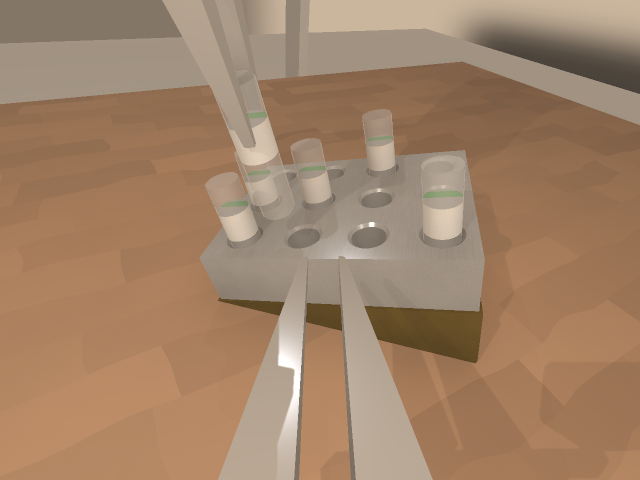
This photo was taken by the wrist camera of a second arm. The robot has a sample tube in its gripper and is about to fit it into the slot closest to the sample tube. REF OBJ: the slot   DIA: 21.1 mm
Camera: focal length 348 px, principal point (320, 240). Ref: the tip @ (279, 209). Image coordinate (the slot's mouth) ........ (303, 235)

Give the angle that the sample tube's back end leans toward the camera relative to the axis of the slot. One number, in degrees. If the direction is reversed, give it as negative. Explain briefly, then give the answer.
If it were straight, the sample tube would be seen about 60° from end-on
It's seen about 52° from end-on
Its back end leans 60 - 52 = 8° toward the camera, so its tip points away from the camera
So: 8
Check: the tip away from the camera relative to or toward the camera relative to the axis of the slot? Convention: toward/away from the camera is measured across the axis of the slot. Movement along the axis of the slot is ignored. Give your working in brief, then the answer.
Tip at (279, 209), slot at (303, 235)
Gap along the axis ≈ 20.9 mm
Pushed straight in, it lands at (287, 237)
Its miss has a component of 3.2 px away from the camera
Scale that way ≈ 0.9 px/mm
Offset = 3.2 / 0.9 = 3.6 mm
So: away
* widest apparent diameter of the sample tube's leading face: 30 px
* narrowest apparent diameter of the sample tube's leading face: 19 px
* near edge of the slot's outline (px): (306, 245)
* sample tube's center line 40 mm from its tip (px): (258, 151)
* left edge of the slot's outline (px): (287, 240)
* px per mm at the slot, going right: 1.6
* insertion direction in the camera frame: [0.20, 0.78, 0.59]
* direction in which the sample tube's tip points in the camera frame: [0.19, 0.69, 0.70]
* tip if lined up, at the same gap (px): (295, 208)
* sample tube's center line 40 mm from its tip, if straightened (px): (258, 147)
